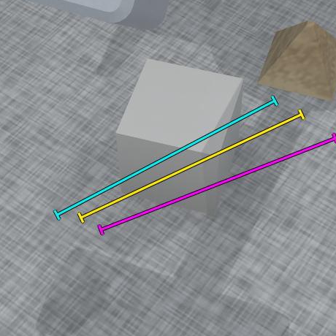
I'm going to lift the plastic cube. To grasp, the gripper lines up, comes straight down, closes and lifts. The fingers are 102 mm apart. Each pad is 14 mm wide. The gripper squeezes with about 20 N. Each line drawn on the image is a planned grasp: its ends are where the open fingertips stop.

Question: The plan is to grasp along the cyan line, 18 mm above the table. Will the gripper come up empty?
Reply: No.
